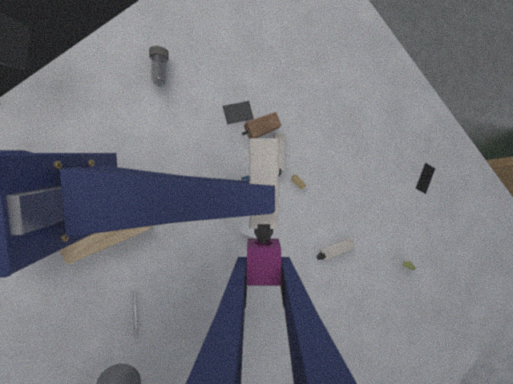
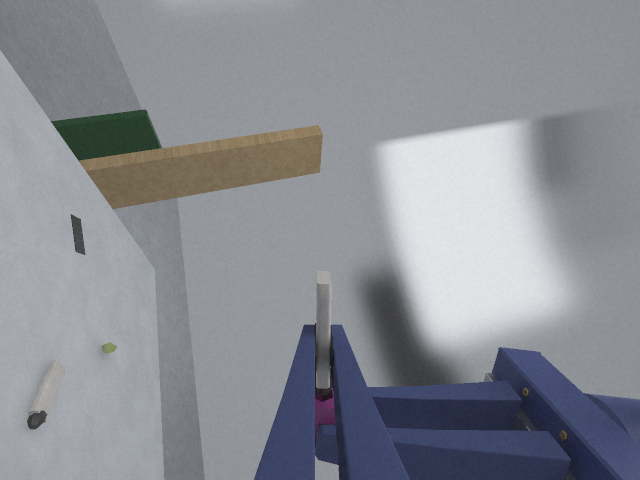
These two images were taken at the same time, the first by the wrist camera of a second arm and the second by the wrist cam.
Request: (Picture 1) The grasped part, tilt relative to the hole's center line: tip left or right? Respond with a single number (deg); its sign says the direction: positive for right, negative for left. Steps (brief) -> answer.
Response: Tip at [263, 241]
50 mm back along its center line: [263, 167]
If it were straight, that would be at [263, 167]
The difference has a component of 0.0 px left
At about 1.53 px/mm, that's 0.0 / 1.53 = 0.0 mm
Its rear end leans asin(0.0 / 50) = 0° that way
Answer: 0
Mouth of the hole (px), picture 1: [263, 242]
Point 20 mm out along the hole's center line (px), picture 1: [263, 214]
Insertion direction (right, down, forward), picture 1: [0.00, 0.99, 0.14]
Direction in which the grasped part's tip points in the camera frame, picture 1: [0.00, 0.99, 0.14]
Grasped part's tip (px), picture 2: [322, 391]
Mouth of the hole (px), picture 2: [322, 393]
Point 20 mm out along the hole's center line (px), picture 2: [322, 362]
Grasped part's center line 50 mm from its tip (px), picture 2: [323, 310]
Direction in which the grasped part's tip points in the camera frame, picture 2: [-0.01, 0.97, 0.26]
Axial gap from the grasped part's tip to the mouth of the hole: 1.2 mm
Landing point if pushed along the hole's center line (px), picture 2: [322, 393]
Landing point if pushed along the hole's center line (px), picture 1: [263, 242]

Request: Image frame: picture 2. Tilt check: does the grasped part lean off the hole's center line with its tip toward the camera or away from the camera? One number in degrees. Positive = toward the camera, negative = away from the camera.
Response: 0
